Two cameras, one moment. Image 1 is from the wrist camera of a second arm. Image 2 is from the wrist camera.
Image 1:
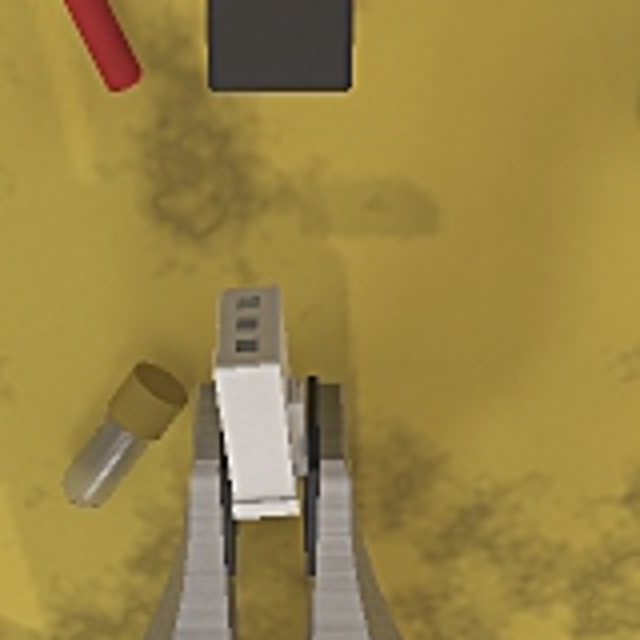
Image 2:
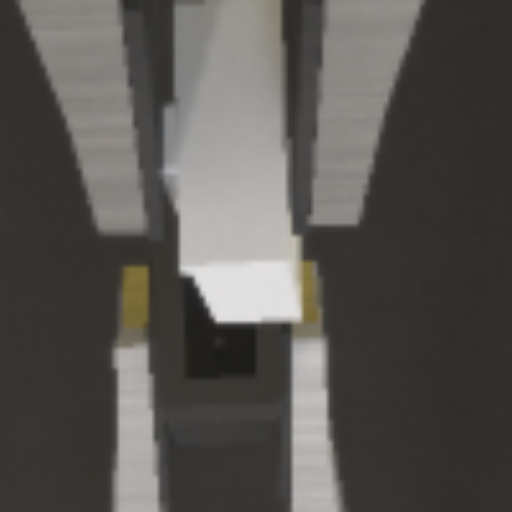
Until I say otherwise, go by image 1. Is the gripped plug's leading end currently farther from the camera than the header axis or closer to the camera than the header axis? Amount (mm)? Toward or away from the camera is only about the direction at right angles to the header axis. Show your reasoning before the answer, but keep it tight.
Image 1: leading end at (247, 323), header at (280, 47)
Image 2: leading end at (256, 221), header at (218, 295)
Let g be the gap along the axis, d the offset away from image 1's camera, and s the offset to the right in image 1
s ≈ -3.4 mm
In image 1 it looks 28.0 mm out along the axis: 0.94 g - 0.34 d - 0.01 s = 28.0
In image 2 it looks 5.3 mm out along the axis: 0.25 g + 0.97 d + 0.04 s = 5.3
Solving: g = 29.1 mm, d = -1.9 mm
Answer: 1.9 mm closer
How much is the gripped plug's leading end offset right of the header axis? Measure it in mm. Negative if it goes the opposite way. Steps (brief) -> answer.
Leading end at (247, 323), header at (280, 47)
Gap along the axis ≈ 29.1 mm
Pushed straight in, it lands at (242, 55)
Its miss has a component of 37.4 px left
Scale that way ≈ 10.85 px/mm
Offset = 37.4 / 10.85 = 3.4 mm
Answer: -3.4
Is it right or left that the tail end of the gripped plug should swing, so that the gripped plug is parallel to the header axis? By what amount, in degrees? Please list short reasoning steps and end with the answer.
Leading end at (247, 323)
10 mm back along its center line: (258, 399)
If it were straight, that would be at (249, 399)
The difference has a component of 9.0 px right
At about 9.03 px/mm, that's 9.0 / 9.03 = 1.0 mm
Its tail end leans asin(1.0 / 10) = 6° that way, so its leading end points left
Answer: 6 degrees left
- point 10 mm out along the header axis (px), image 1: (280, 148)
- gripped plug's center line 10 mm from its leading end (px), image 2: (244, 180)
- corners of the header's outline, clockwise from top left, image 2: (179, 213), (252, 210), (256, 376), (184, 378)
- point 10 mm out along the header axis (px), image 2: (216, 266)
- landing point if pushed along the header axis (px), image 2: (253, 313)
